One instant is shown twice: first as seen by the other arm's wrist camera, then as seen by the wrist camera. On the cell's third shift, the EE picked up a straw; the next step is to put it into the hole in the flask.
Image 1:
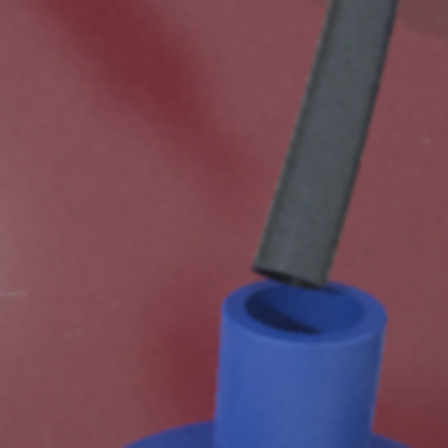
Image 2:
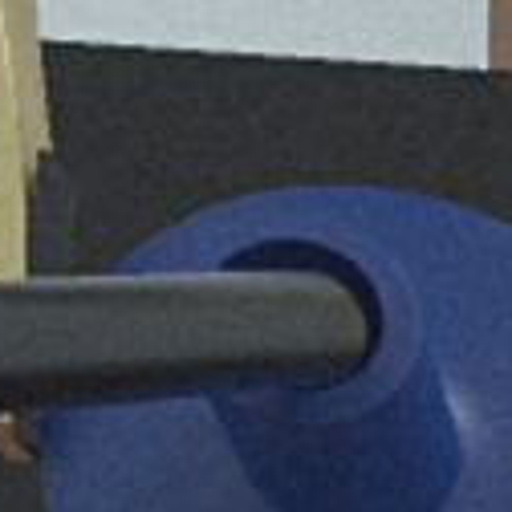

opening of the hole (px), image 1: (304, 307)
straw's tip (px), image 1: (287, 279)
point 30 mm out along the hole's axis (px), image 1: (320, 71)
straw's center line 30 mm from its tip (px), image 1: (346, 70)
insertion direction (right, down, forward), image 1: [-0.02, 0.99, 0.12]
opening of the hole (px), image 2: (291, 313)
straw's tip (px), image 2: (309, 326)
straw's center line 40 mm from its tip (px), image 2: (56, 343)
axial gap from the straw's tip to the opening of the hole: 2.9 mm
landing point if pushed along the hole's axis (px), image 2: (314, 339)
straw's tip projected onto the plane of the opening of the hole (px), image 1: (286, 300)

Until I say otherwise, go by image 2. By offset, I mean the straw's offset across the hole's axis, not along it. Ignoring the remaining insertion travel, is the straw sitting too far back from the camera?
No.

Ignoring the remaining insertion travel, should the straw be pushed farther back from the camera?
Yes.

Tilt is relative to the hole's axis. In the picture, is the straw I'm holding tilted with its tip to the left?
No

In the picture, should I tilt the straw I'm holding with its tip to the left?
Yes

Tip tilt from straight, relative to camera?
20° away from the camera.

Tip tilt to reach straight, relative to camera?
20° toward the camera.

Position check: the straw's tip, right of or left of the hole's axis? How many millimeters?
right, 1.0 mm

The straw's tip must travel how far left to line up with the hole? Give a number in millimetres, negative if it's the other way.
+1.0

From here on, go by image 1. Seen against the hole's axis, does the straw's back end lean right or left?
right
